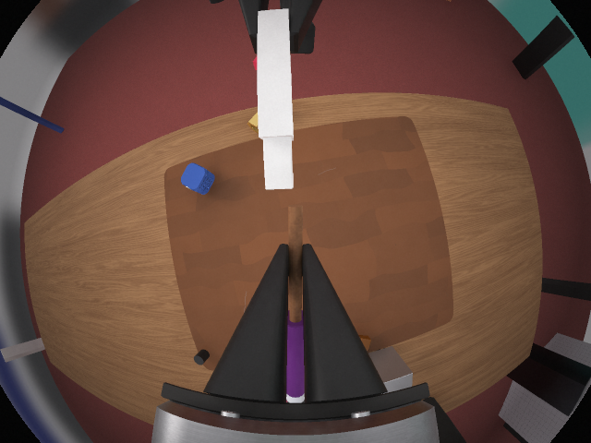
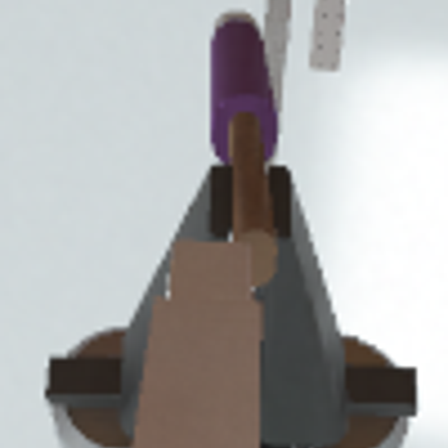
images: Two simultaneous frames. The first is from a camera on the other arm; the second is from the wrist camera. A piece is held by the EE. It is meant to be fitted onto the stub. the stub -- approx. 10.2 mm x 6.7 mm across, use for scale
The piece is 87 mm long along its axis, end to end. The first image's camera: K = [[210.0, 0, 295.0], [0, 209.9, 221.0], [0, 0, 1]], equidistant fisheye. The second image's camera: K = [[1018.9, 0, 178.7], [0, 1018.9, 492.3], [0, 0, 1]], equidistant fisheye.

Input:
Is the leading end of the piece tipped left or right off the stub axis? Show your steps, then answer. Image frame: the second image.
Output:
Leading end at [212, 283]
30 mm back along its center line: [202, 408]
If it were straight, that would be at [211, 390]
The difference has a component of 10.0 px left
At about 7.69 px/mm, that's 10.0 / 7.69 = 1.3 mm
Its back end leans asin(1.3 / 30) = 2° that way, so its leading end points right
Answer: right
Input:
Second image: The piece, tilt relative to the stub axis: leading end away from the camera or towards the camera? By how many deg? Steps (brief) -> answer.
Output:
If it were straight, the piece would be seen about 28° from end-on
It's seen about 33° from end-on
Its back end leans 33 - 28 = 5° away from the camera, so its leading end points towards the camera
Answer: 5° towards
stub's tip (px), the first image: [295, 205]
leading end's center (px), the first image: [280, 187]
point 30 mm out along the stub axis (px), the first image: [295, 141]
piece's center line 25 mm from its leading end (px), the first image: [278, 133]
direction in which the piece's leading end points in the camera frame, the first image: [0.04, 0.96, 0.29]
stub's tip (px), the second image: [255, 258]
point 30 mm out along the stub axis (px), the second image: [263, 355]
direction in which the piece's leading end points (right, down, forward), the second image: [0.07, -0.70, 0.71]
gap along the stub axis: 8.8 mm
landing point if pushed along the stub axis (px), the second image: [212, 258]
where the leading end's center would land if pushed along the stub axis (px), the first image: [280, 205]
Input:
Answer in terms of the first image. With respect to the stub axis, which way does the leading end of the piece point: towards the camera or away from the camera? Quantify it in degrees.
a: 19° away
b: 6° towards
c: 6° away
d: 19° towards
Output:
c
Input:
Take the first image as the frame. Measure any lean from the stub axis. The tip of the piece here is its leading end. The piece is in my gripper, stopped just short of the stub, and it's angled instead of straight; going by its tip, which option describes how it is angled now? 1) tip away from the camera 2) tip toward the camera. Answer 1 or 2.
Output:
1
